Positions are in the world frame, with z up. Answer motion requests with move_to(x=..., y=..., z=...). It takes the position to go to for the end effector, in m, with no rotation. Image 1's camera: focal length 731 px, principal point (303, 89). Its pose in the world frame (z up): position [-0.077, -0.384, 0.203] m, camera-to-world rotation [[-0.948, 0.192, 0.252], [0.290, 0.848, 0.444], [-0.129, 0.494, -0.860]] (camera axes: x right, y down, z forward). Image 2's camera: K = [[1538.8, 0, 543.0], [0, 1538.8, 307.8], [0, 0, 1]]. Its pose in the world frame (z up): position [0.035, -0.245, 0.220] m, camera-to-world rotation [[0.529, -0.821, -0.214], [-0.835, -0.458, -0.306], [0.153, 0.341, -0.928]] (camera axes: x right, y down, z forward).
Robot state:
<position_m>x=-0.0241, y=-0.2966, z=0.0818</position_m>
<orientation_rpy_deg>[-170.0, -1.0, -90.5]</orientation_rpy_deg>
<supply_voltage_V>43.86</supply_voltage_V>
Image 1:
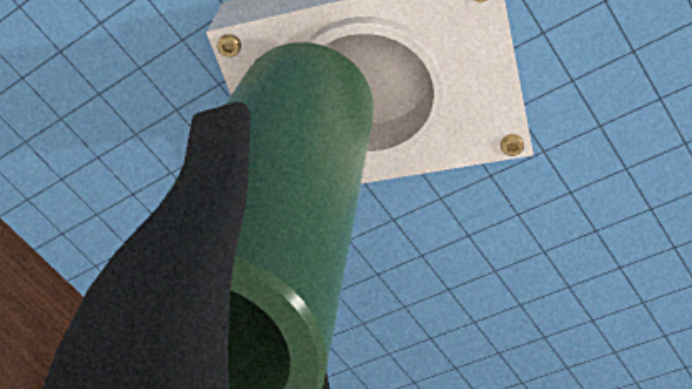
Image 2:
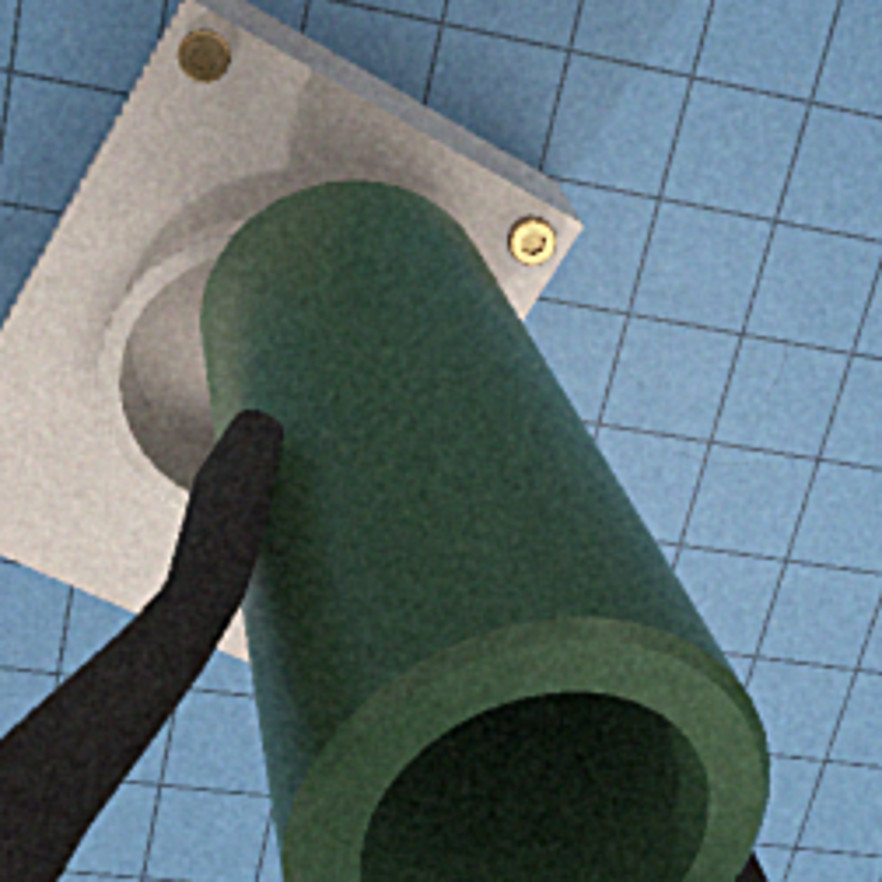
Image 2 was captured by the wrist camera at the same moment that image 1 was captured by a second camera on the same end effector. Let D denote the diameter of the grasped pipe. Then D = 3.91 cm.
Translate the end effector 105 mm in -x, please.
move_to(x=-0.1291, y=-0.2966, z=0.0818)
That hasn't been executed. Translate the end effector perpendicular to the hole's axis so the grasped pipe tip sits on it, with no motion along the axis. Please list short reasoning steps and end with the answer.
Now at x=-0.0241, y=-0.2966, z=0.0818
Move by x=-0.0162, y=0.0038, z=0.0000
x: -0.0241 - 0.0162 = -0.0403
y: -0.2966 + 0.0038 = -0.2928
z: 0.0818 + 0.0000 = 0.0818
So: move_to(x=-0.0403, y=-0.2928, z=0.0818)
